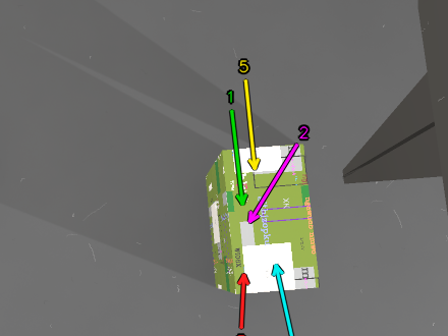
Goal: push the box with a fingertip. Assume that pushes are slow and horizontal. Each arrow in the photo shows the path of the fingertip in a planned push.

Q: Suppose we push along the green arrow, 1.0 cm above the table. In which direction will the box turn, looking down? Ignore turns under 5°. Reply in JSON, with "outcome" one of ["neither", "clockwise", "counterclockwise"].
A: {"outcome": "neither"}
